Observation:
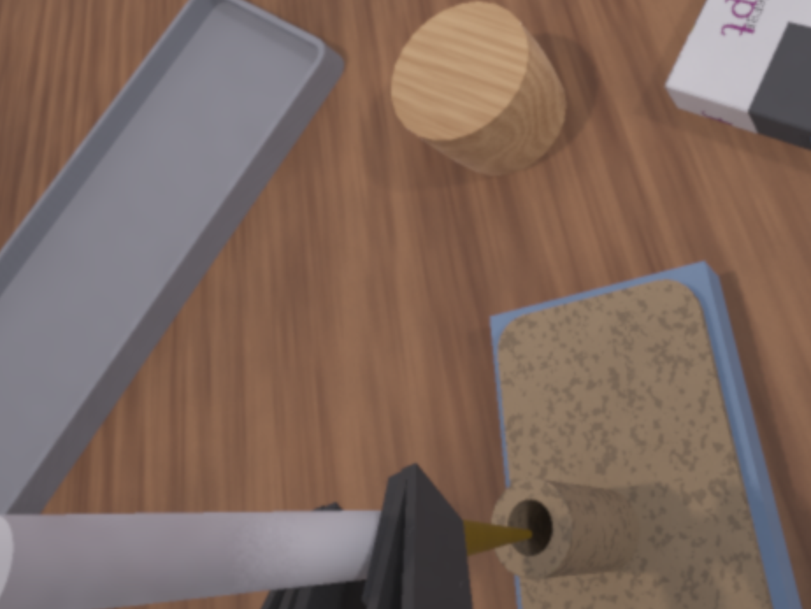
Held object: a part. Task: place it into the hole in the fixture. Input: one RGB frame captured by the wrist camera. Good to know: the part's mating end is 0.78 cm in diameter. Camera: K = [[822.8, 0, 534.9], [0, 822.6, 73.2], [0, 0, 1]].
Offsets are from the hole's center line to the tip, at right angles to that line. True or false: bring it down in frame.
False
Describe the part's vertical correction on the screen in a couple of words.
Move it up
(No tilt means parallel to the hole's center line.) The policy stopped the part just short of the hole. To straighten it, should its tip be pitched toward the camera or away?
Its tip should be pitched away from the camera.
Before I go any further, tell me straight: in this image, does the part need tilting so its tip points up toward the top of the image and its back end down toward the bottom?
No
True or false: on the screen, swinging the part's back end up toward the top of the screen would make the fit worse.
False
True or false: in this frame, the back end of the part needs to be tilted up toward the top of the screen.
True
